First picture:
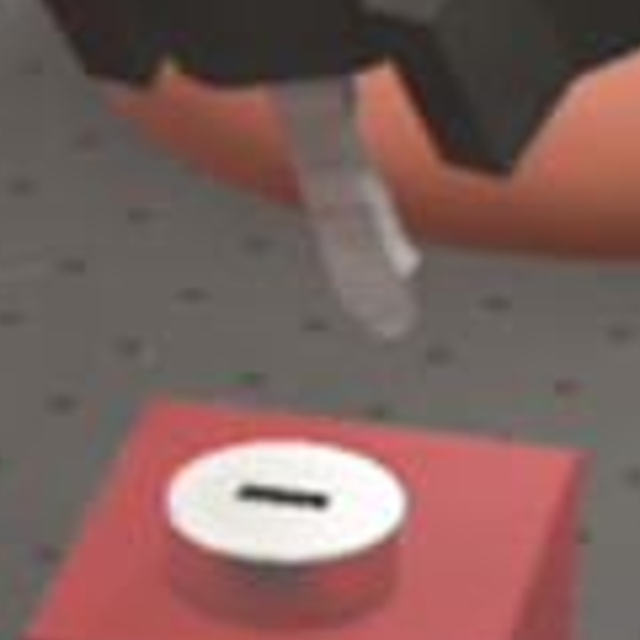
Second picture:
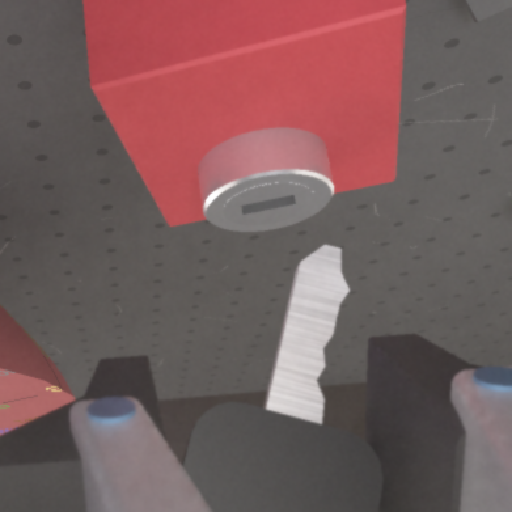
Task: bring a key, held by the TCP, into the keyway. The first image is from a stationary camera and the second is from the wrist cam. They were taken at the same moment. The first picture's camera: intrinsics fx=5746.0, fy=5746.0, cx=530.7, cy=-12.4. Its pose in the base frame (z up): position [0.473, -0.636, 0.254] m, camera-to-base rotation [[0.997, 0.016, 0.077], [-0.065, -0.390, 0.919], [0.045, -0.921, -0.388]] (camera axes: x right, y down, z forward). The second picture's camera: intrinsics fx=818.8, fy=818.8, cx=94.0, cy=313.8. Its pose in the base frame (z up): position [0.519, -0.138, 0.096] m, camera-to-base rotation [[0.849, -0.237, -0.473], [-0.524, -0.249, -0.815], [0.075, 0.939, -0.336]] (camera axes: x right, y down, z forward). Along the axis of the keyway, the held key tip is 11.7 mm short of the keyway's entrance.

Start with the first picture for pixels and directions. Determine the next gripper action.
Swing the key's tail end 20° to the right and 5° toward the viewer, pivoting on its leading end. Twist it 16° anticlockwise, as seen from its tail end. Shift the key 8.4 mm to the left and 6.5 mm toward the viewer. Then guide it straight in.
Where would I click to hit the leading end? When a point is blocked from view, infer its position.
(399,327)
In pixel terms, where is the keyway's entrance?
(284,497)
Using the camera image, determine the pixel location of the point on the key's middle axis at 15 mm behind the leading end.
(337,155)
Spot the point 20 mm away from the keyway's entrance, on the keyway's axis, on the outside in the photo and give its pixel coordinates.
(291,264)
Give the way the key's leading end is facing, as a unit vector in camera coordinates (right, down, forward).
[0.31, 0.90, 0.30]
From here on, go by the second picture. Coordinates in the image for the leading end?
(330,250)
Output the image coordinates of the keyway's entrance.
(268,204)
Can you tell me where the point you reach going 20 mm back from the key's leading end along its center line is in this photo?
(296,402)
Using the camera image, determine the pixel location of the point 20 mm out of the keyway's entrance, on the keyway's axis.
(290,338)
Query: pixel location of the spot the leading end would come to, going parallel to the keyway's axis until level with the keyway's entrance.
(315,168)
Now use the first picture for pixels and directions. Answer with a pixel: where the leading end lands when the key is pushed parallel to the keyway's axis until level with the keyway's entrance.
(393,462)
